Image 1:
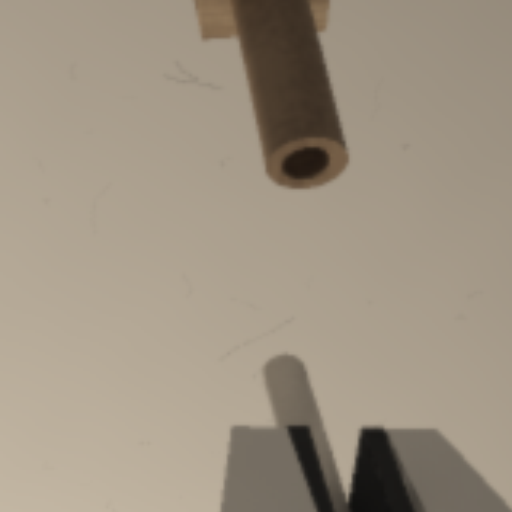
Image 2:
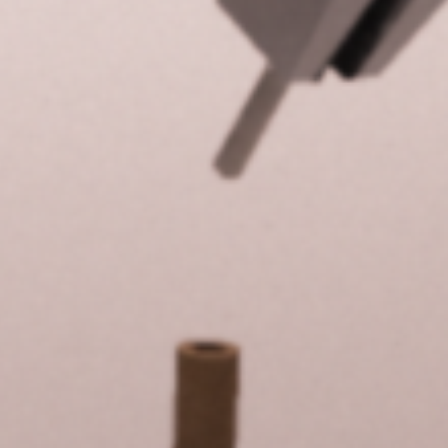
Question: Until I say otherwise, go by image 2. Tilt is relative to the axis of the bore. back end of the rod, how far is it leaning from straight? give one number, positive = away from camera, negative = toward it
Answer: -19°

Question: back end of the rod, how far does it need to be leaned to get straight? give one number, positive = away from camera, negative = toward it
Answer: +19°

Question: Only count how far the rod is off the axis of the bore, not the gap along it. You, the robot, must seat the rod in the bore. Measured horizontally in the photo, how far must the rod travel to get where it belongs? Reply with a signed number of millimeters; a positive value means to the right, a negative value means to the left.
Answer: -1.2 mm

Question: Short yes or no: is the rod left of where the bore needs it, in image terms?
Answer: No

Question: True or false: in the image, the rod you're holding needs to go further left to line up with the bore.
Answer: True

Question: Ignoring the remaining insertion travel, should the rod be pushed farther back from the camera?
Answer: No.

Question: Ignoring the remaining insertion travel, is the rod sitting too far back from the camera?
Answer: Yes.

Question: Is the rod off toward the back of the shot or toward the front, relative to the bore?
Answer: Toward the back

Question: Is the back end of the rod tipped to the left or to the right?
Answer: right
